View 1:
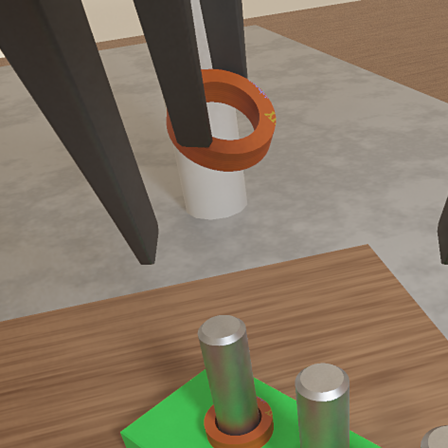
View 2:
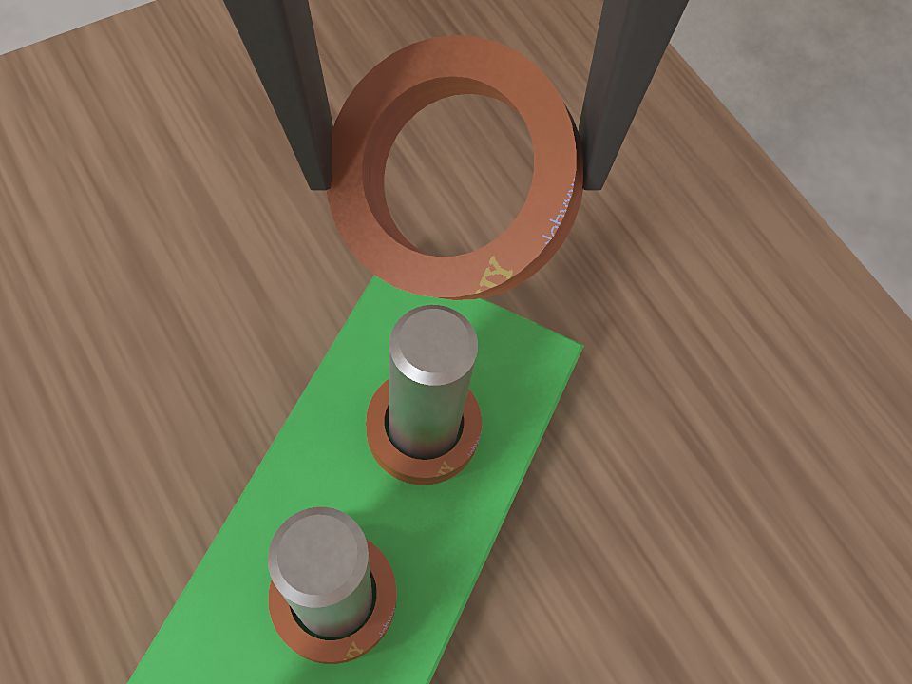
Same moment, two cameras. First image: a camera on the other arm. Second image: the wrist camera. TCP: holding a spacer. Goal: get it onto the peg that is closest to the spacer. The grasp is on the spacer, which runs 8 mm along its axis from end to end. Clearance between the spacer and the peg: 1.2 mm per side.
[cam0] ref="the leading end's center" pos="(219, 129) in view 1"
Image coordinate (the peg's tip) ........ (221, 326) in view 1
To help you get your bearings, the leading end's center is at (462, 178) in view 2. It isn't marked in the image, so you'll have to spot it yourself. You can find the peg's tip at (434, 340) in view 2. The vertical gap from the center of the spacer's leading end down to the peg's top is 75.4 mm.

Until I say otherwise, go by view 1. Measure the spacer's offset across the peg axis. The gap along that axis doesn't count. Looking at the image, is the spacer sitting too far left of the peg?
No

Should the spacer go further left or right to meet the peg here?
left

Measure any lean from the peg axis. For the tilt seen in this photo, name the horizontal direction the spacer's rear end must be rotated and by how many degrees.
Left, 13°

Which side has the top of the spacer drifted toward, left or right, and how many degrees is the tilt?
Right, 13°

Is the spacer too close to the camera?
Yes.

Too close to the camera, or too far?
Too close.

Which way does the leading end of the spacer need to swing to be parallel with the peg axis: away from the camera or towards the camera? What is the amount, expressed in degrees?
towards, 29°
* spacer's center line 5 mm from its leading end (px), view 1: (221, 117)
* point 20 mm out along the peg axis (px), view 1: (212, 283)
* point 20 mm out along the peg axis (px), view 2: (439, 297)
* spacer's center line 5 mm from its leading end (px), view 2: (451, 170)
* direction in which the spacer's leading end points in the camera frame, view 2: [0.28, 0.00, 0.96]
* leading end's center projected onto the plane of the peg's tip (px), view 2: (432, 391)
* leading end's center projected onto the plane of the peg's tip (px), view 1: (249, 329)

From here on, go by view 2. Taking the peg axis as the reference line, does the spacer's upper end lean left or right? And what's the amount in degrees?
left, 17°

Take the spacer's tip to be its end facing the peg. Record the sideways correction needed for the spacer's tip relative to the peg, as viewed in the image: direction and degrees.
Left, 17°
